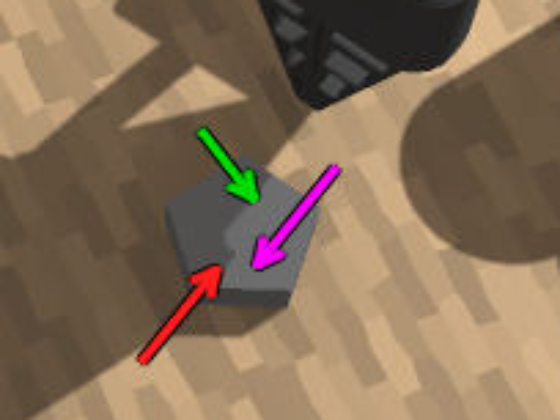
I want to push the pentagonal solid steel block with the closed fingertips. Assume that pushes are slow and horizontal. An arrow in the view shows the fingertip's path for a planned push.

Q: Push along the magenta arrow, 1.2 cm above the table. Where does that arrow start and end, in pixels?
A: From (334, 169) to (257, 264)

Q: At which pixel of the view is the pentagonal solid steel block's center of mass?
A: (241, 236)

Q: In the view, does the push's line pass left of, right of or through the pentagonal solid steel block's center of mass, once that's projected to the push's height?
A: Right of it

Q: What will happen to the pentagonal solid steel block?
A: It slides, and turns clockwise by about 30° (seen from above).
